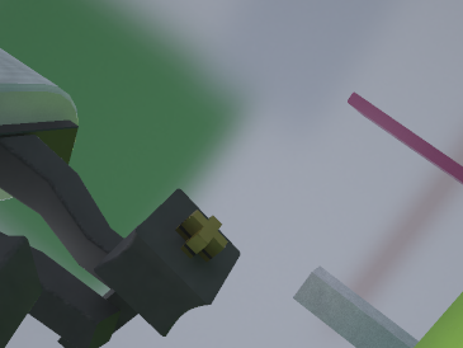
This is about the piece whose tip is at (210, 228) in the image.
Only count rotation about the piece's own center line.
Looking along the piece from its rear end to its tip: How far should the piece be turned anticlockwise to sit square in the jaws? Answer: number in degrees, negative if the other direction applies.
15
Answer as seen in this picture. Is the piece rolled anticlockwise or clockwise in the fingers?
anticlockwise
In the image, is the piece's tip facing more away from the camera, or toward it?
toward
